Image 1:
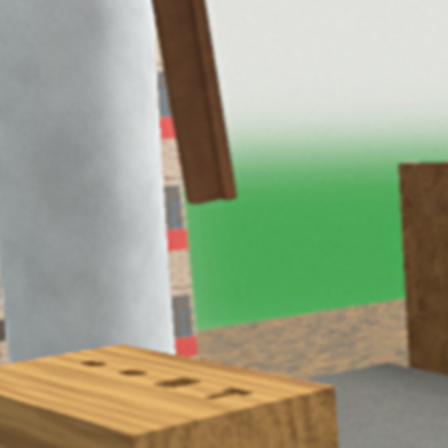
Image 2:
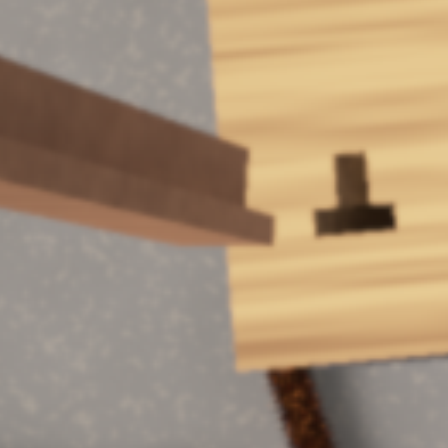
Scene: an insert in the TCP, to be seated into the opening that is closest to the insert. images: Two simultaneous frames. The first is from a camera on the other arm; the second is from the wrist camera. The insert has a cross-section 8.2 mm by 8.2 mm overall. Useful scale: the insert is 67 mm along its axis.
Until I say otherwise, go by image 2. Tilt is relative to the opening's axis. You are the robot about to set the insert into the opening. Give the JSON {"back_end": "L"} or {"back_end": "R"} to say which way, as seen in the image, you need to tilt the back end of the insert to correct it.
{"back_end": "R"}
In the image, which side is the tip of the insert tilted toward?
Right
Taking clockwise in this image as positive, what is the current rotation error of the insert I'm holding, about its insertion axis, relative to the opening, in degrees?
+5°
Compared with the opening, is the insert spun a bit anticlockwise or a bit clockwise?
clockwise
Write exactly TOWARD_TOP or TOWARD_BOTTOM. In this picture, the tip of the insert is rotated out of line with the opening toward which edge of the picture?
TOWARD_BOTTOM
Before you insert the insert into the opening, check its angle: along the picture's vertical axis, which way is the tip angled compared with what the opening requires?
Down
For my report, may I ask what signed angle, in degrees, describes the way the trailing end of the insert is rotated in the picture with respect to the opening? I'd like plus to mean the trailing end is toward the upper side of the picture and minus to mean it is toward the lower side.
+7°
